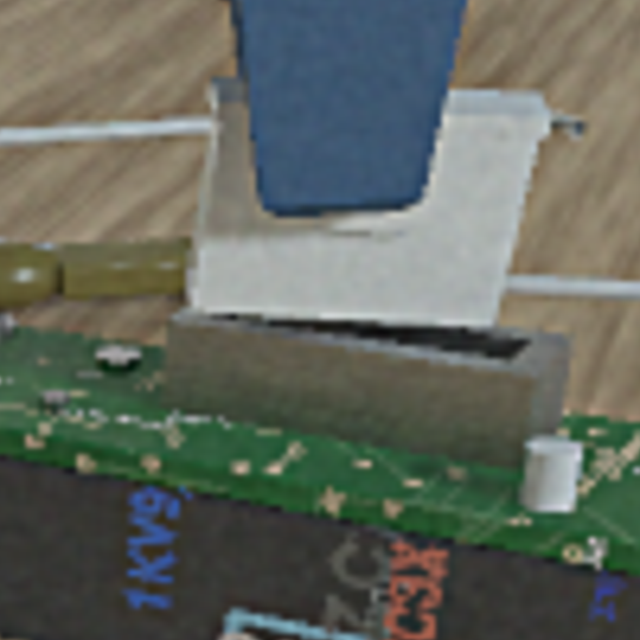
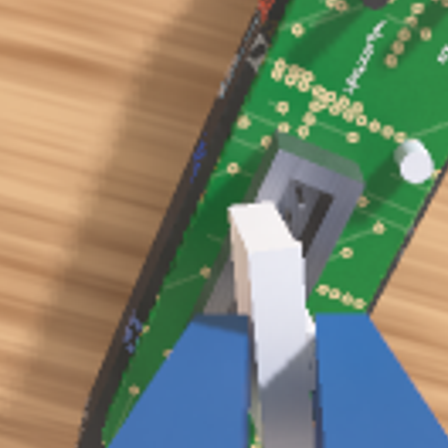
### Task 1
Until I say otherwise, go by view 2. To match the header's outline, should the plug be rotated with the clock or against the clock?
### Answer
with
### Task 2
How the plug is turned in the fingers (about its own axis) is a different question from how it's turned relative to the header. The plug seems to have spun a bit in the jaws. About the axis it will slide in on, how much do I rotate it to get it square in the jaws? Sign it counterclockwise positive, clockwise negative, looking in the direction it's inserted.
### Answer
-3.8°
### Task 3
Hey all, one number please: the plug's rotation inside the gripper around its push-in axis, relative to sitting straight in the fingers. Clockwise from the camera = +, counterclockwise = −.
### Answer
-3.8°
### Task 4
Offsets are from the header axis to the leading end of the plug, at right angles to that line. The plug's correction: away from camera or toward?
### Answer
Toward the camera.
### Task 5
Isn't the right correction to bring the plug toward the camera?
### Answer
Yes
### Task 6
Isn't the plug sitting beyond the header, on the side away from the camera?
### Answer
Yes
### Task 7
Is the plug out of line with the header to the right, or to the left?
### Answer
left
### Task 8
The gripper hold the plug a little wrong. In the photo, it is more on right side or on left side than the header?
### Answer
Left side
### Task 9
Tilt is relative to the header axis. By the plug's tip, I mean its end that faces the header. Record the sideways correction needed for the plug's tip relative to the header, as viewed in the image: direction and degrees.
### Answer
Right, 7.1°
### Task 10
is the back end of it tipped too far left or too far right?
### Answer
right
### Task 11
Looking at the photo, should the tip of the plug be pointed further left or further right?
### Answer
It should be pointed further right.
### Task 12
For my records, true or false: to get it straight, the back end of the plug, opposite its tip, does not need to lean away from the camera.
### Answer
False
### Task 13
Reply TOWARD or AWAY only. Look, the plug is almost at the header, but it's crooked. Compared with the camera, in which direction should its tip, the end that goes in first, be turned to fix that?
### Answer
TOWARD
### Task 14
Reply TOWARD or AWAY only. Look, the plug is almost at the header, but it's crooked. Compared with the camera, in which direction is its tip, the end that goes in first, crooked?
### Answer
AWAY
